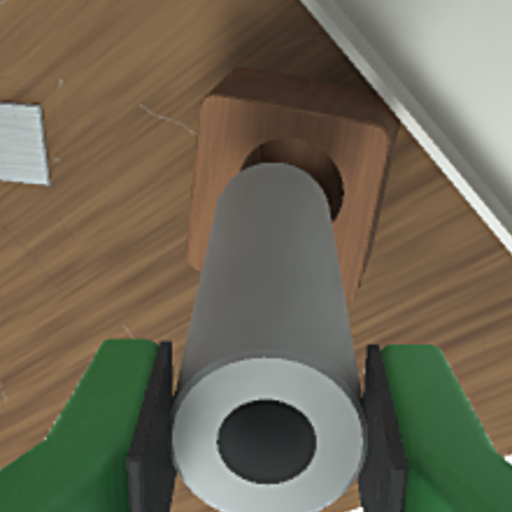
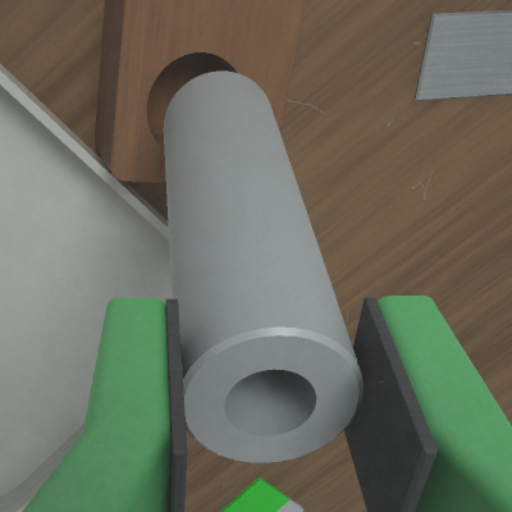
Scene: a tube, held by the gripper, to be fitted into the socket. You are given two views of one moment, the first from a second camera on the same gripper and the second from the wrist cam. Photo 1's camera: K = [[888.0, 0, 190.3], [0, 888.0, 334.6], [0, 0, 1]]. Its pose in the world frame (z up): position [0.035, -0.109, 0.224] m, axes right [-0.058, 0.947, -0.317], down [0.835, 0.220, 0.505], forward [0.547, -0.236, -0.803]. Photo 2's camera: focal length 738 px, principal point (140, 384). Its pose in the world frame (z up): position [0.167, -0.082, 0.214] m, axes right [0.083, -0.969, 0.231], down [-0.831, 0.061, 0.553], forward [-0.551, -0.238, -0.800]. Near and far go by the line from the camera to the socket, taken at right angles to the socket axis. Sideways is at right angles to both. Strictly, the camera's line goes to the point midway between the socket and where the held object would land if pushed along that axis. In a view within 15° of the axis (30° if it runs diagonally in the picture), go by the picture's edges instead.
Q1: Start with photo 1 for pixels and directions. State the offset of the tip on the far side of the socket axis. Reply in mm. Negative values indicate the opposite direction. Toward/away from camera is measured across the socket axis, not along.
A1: -0.1

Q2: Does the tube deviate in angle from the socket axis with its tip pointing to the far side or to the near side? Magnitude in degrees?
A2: Far side, 12°

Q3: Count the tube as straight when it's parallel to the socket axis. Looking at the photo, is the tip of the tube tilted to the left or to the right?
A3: To the left.

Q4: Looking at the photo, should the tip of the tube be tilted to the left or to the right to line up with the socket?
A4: To the right.
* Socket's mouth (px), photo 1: (289, 190)
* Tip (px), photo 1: (271, 219)
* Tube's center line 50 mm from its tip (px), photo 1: (269, 303)
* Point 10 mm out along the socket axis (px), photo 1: (280, 206)
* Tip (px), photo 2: (218, 127)
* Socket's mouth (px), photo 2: (196, 107)
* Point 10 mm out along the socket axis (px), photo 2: (208, 118)
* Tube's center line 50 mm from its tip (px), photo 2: (238, 234)
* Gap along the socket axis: 17.8 mm
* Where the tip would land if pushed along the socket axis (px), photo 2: (196, 108)
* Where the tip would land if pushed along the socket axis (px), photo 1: (289, 190)

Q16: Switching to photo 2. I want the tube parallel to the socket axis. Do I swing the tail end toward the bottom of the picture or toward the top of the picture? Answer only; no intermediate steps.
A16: Up
